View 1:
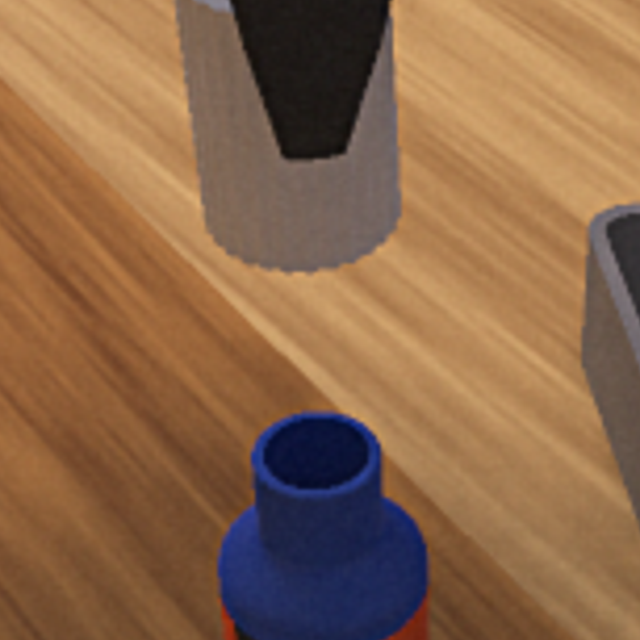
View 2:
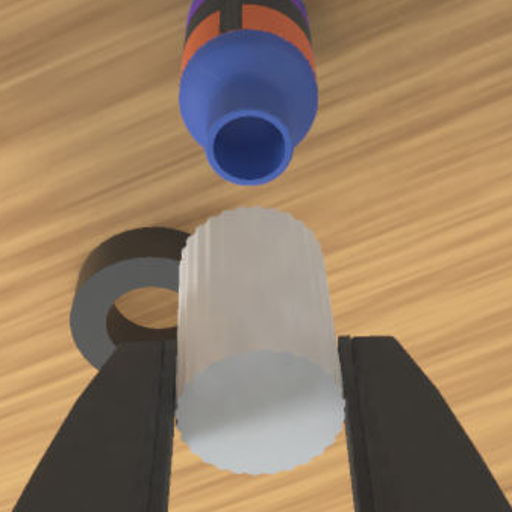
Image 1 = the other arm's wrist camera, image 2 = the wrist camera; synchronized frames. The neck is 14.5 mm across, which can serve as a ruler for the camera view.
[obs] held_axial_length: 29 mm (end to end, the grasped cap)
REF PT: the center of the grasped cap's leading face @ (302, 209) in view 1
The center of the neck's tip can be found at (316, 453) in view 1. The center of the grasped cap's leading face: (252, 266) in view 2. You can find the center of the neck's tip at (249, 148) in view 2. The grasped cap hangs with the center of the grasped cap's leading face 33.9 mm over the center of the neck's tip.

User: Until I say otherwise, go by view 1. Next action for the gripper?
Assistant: It's lined up and straight, so guide it straight on.
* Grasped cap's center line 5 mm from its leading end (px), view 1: (299, 170)
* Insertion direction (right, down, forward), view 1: [-0.05, 0.71, 0.70]
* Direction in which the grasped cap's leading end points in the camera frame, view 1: [-0.03, 0.69, 0.72]
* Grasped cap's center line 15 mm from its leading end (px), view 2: (256, 336)
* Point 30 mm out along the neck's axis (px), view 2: (250, 251)
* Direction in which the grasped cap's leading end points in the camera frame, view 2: [-0.09, -0.55, 0.83]
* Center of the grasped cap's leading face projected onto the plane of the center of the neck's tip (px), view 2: (250, 148)
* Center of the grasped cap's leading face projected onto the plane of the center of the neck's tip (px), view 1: (318, 454)
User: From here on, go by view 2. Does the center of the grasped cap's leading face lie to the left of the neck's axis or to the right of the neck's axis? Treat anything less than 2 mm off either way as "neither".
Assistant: neither
